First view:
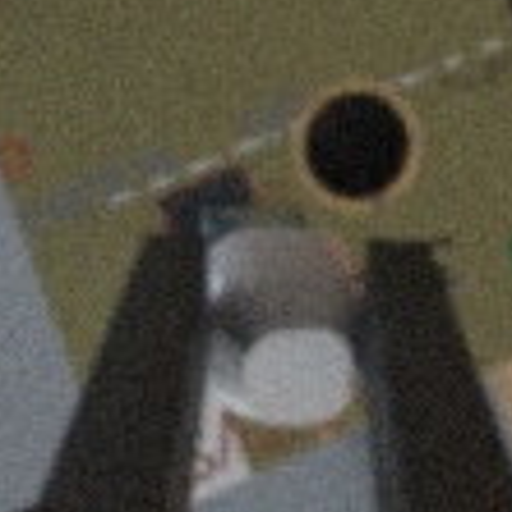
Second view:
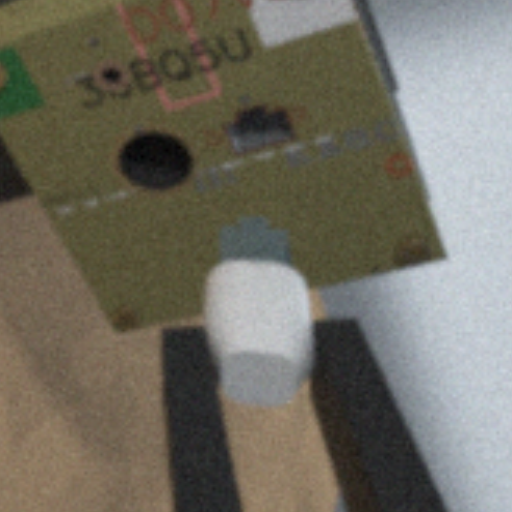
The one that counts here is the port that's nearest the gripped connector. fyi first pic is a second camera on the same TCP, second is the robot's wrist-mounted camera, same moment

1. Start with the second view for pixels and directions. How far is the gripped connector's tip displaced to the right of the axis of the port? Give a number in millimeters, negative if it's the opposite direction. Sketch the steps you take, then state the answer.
Tip at [252, 243], port at [259, 131]
Gap along the axis ≈ 27.0 mm
Pushed straight in, it lands at [246, 149]
Its miss has a component of 15.1 px to the left
Scale that way ≈ 5.03 px/mm
Offset = 15.1 / 5.03 = 3.0 mm
So: -3.0

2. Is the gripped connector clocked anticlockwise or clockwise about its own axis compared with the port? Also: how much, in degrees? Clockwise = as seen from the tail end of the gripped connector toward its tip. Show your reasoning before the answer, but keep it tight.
Across its tip, its midline runs from [219, 241] to [286, 245]
Matched to the port, that would run from [221, 251] to [284, 234]
So it's rolled about 21° clockwise
So: Clockwise, 21 degrees

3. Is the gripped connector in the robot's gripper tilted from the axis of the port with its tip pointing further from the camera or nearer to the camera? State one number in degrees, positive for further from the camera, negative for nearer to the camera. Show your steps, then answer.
If it were straight, the gripped connector would be seen about 43° from end-on
It's seen about 35° from end-on
Its tail end leans 43 - 35 = 8° nearer to the camera, so its tip points further from the camera
So: 8

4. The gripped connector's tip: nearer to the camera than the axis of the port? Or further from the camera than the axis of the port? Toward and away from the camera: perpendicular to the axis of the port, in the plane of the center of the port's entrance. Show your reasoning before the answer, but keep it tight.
The second view: tip at [252, 243], port at [259, 131]
The first view: tip at [250, 231], port at [209, 206]
Let g be the gap along the axis, d the offset away from the second view's camera, and s the offset to the right in the second view
s ≈ -3.0 mm
In the second view it looks 19.4 mm out along the axis: 0.59 g + 0.81 d + 0.01 s = 19.4
In the first view it looks 4.3 mm out along the axis: 0.28 g - 0.93 d - 0.21 s = 4.3
Solving: g = 27.1 mm, d = 4.2 mm
So: Further

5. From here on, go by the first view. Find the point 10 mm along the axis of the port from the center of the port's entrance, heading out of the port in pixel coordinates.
[215, 228]

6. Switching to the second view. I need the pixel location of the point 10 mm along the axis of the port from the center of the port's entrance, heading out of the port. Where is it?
[262, 163]

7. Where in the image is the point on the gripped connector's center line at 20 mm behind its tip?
[256, 318]

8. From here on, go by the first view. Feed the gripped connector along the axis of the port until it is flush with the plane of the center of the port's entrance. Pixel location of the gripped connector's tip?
[228, 173]

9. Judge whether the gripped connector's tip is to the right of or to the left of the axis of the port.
Right
